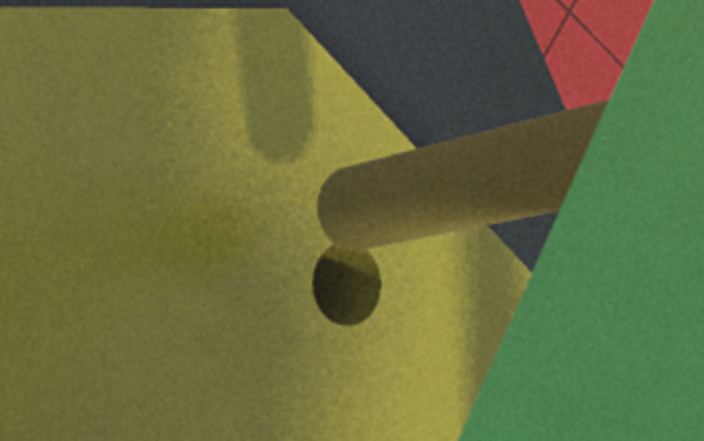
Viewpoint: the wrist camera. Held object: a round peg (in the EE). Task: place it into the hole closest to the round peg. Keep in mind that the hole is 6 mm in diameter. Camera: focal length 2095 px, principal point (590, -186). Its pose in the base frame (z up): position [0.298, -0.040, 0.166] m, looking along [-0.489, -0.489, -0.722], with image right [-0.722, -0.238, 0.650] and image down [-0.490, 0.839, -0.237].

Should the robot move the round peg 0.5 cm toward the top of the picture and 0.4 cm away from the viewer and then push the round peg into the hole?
Not yet. That move goes the wrong way. Move the round peg 0.5 cm toward the bottom of the picture and 0.4 cm away from the viewer. Then guide it straight in.
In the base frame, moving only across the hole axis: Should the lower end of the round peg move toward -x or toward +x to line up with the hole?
-x
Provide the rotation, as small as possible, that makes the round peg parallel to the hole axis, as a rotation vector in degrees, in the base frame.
[0, -2, 0]
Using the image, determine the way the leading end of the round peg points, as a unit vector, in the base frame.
[-0.04, 0.01, -1.00]
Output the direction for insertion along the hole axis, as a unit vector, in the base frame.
[0.00, 0.00, -1.00]
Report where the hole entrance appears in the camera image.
(347, 283)
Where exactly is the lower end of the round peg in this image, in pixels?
(349, 209)
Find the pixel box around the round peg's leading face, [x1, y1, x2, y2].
[319, 174, 378, 244]
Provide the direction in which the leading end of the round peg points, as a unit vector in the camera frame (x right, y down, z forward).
[-0.62, 0.26, 0.74]
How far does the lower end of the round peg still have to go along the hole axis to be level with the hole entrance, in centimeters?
0.8 cm
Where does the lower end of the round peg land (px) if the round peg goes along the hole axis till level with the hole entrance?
(286, 220)
